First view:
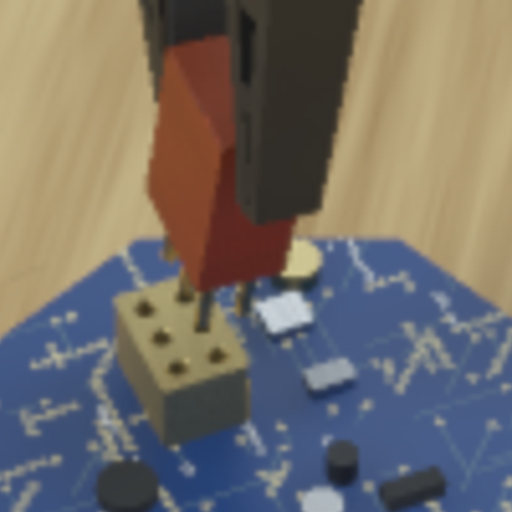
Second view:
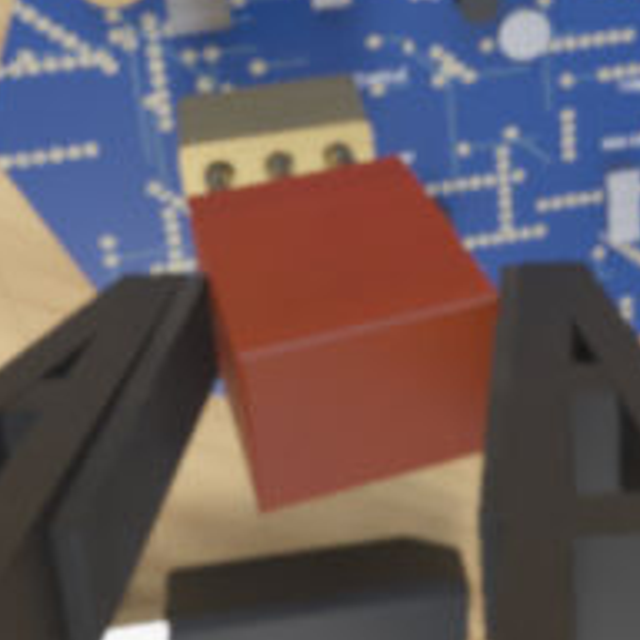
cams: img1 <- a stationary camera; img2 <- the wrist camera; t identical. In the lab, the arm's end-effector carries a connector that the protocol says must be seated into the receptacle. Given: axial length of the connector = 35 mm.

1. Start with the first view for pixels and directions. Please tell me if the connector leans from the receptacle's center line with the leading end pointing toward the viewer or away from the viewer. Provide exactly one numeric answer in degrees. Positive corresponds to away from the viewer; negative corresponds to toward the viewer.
+3
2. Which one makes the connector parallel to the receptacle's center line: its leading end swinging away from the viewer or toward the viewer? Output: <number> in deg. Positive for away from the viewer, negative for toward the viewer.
-3
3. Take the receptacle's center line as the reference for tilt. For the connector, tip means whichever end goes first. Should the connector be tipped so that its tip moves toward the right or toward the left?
Its tip should move toward the right.
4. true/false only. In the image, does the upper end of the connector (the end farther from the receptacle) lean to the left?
false
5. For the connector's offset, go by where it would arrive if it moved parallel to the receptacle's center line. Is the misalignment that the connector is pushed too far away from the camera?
Yes
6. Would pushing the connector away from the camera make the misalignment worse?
Yes
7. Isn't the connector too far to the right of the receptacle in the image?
Yes
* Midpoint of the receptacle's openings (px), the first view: (181, 330)
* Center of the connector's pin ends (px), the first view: (206, 283)
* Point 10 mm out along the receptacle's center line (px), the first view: (179, 273)
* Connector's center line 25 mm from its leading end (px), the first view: (230, 143)
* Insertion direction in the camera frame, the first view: [-0.05, 0.68, 0.73]
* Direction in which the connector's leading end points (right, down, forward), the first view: [-0.18, 0.64, 0.75]
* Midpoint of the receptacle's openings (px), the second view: (282, 191)
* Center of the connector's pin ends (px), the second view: (281, 193)
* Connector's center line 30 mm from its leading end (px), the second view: (364, 369)
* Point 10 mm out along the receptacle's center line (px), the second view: (294, 249)
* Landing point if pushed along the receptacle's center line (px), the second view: (274, 157)
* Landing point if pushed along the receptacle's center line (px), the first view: (206, 320)
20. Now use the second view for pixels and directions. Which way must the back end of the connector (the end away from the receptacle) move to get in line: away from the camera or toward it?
Away from the camera
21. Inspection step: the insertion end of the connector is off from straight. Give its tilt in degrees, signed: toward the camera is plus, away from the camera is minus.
-5°
